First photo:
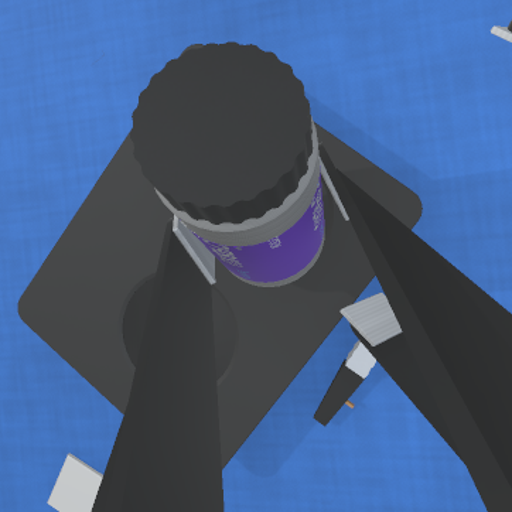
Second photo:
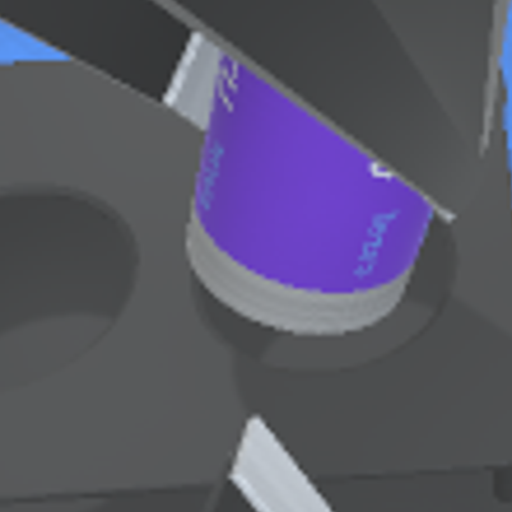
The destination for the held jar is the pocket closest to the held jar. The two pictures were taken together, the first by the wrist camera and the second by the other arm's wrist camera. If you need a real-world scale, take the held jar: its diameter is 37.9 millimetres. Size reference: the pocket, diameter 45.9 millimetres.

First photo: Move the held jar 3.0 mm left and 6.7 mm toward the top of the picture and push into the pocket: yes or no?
No. Tilt the held jar's back end 4 degrees left and 21 degrees toward the bottom of the picture, pivoting on its leading end. Then make that move, and slide it straight in.
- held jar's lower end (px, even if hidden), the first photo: (269, 232)
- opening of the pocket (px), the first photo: (265, 211)
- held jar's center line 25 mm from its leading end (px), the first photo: (259, 212)
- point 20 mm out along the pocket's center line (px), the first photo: (253, 215)
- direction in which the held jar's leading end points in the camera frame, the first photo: [0.18, 0.35, 0.92]
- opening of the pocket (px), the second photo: (325, 264)
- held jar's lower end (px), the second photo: (297, 262)
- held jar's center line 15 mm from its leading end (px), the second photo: (316, 196)
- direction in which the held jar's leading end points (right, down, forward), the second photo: [-0.33, 0.72, 0.62]
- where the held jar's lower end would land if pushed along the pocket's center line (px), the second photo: (304, 292)
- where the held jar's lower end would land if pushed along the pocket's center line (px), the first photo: (273, 230)

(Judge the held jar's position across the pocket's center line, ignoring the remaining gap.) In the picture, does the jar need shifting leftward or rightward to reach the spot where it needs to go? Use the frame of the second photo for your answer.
It needs shifting rightward.
